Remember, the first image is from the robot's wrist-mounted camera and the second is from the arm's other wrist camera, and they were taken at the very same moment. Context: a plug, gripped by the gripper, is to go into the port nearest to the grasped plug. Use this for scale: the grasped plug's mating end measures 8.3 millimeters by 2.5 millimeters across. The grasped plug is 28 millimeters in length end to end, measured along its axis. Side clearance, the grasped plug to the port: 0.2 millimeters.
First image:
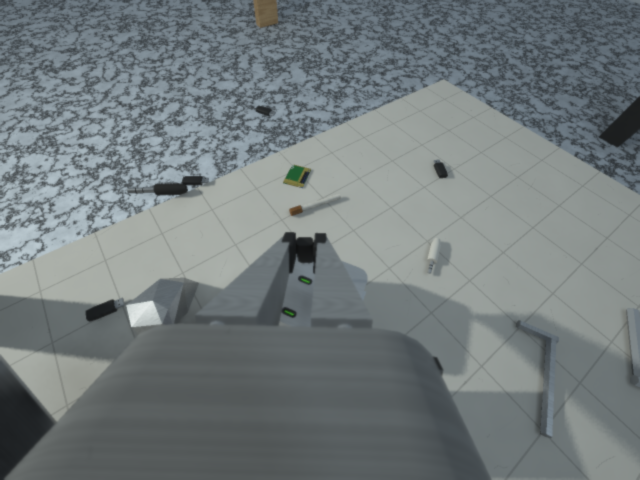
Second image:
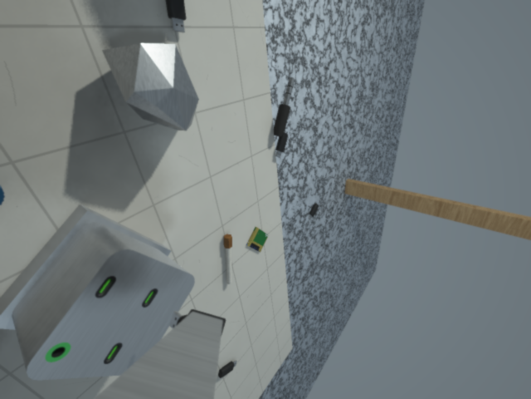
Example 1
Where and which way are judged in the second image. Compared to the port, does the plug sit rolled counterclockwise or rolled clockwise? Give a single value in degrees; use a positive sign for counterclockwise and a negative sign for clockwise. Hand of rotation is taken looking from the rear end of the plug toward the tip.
+21.7
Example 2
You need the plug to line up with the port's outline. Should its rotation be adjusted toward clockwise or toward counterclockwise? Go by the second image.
It should be adjusted toward clockwise.
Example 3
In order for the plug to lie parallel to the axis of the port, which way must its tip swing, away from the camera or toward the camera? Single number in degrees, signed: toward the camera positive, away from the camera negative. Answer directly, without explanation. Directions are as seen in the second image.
+0.9
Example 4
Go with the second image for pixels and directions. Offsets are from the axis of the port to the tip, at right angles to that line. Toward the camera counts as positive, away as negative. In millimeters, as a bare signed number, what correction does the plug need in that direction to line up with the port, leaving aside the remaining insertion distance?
3
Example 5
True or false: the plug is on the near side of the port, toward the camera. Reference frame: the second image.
False
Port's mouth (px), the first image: [305, 280]
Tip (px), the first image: [306, 263]
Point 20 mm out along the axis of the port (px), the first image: [304, 267]
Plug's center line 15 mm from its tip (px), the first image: [305, 252]
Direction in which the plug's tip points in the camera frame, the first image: [0.00, 0.55, 0.83]
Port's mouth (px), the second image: [150, 297]
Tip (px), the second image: [173, 318]
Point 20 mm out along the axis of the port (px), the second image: [169, 317]
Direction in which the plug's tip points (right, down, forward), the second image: [-0.79, -0.22, 0.58]
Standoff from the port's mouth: 2.0 cm
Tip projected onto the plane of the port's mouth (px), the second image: [154, 299]
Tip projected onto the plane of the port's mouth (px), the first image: [306, 276]
